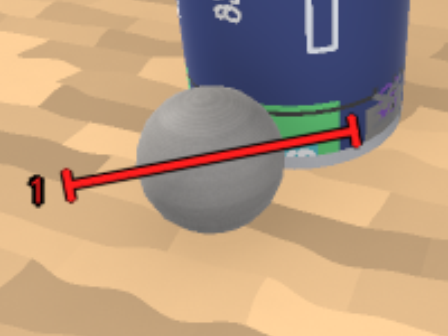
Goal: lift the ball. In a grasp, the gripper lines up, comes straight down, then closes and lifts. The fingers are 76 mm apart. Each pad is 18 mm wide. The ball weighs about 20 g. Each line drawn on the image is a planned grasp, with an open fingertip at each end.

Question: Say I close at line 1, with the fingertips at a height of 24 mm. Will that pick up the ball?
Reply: Yes
